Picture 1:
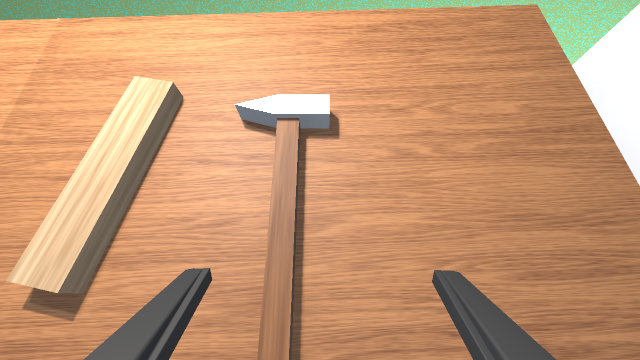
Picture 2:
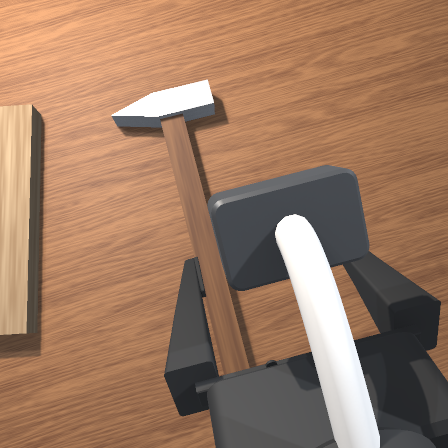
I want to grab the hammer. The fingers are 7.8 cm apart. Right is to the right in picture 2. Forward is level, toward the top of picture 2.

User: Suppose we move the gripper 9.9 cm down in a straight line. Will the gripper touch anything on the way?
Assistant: No.
